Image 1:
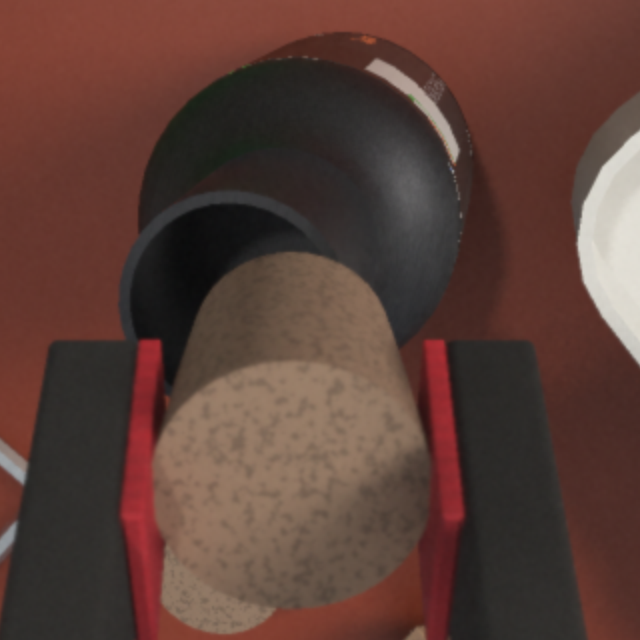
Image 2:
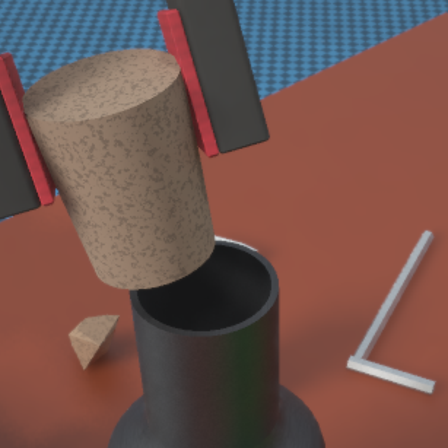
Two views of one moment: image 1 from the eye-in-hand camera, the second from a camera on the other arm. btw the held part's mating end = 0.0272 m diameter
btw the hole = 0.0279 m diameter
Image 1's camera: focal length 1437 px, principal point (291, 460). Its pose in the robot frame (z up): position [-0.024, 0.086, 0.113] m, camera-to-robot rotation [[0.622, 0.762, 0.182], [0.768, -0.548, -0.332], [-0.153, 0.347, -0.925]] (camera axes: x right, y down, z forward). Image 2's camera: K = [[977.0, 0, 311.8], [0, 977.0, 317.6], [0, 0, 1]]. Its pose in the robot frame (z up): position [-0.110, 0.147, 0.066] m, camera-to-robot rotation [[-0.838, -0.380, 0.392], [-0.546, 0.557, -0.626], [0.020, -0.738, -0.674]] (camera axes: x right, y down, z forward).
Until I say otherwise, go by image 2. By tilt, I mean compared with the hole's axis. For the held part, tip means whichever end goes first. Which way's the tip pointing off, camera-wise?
Toward the camera.
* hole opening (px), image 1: (233, 309)
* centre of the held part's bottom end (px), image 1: (291, 346)
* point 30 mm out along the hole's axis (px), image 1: (182, 376)
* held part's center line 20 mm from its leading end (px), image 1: (291, 418)
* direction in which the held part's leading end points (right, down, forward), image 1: [0.00, -0.47, 0.88]
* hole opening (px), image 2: (204, 285)
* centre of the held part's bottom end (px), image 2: (155, 252)
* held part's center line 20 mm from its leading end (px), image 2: (127, 164)
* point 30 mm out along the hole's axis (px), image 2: (195, 163)
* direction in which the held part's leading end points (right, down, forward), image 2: [0.17, 0.78, 0.60]
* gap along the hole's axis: 9.3 mm
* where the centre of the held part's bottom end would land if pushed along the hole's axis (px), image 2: (159, 287)
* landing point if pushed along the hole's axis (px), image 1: (302, 326)
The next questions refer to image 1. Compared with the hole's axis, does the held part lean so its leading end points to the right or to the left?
left
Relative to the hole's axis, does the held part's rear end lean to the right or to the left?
right
